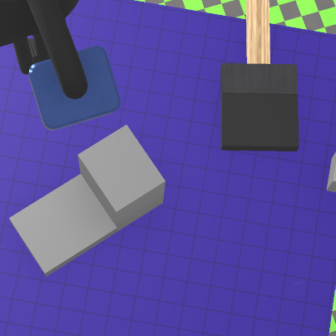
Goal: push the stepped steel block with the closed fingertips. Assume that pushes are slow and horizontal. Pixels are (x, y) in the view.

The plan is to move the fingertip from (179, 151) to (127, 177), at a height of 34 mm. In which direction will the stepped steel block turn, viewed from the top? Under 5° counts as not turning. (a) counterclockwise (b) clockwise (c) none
c
